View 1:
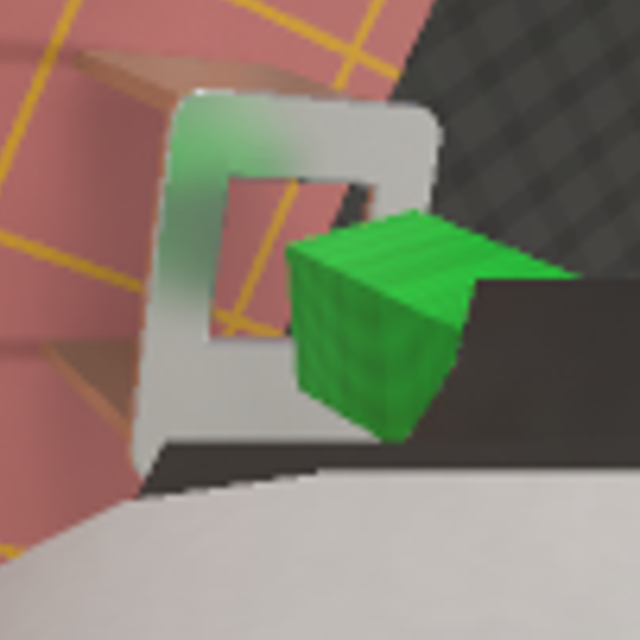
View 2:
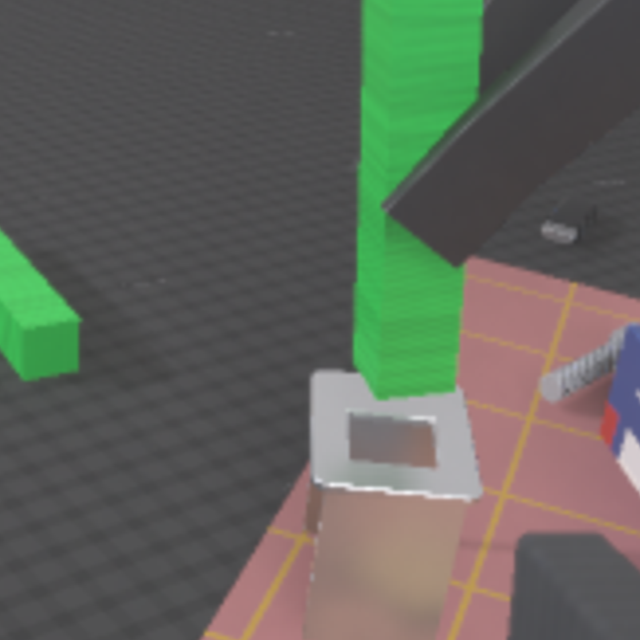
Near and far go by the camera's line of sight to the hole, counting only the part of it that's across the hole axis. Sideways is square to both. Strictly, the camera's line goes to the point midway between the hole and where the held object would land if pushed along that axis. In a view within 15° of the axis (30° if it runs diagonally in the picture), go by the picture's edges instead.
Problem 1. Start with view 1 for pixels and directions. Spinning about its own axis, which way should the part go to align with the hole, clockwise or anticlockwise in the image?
It should go clockwise.
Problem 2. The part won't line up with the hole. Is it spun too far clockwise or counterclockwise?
It's spun 14° too far counterclockwise.
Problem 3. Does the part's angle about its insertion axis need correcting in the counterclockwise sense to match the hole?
No.
